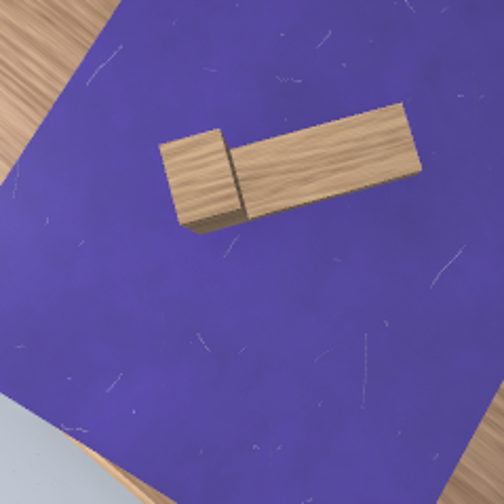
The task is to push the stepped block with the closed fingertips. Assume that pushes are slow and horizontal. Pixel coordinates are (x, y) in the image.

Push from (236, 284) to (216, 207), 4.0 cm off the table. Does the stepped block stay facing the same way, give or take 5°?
No.
